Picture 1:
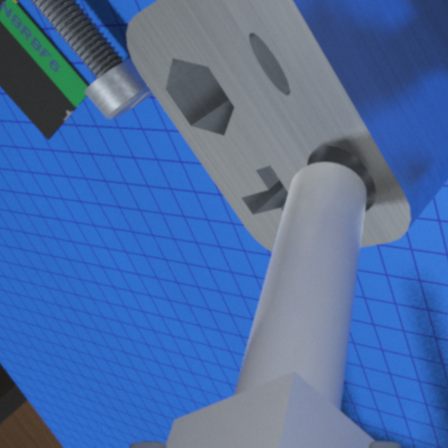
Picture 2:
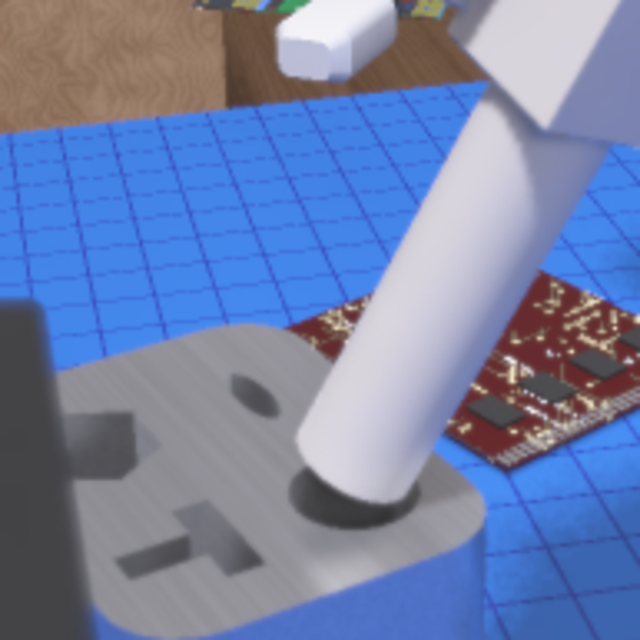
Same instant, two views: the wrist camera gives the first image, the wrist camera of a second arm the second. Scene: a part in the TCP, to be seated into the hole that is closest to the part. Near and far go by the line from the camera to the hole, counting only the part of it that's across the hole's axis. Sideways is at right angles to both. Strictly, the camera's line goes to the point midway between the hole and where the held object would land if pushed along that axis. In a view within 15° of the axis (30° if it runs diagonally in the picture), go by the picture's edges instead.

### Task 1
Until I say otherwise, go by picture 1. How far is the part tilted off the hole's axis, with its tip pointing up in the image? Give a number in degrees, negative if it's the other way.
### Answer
21
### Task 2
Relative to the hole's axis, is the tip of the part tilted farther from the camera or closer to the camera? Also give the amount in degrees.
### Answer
farther, 17 deg
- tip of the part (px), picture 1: (328, 193)
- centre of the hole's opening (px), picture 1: (340, 180)
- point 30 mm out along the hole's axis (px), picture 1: (256, 264)
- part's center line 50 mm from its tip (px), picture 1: (290, 386)
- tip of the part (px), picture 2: (353, 460)
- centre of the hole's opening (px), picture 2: (353, 491)
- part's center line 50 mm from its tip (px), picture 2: (529, 150)
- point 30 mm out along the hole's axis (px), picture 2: (350, 296)
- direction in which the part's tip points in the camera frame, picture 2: [-0.38, 0.79, 0.47]
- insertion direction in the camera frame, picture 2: [0.06, 0.89, 0.46]
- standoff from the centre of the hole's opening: 5.0 mm
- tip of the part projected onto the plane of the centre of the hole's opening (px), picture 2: (353, 491)
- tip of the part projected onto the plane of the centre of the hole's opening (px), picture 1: (341, 180)
